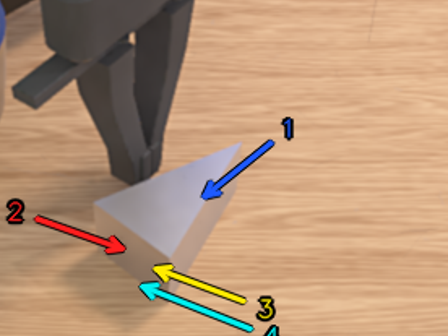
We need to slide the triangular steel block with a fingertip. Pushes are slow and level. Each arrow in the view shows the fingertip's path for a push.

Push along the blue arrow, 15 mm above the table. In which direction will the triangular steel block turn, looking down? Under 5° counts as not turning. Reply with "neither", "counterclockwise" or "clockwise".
neither

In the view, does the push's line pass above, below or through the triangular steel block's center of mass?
Through it

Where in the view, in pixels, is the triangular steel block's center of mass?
(169, 223)

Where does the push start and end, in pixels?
From (271, 142) to (205, 196)
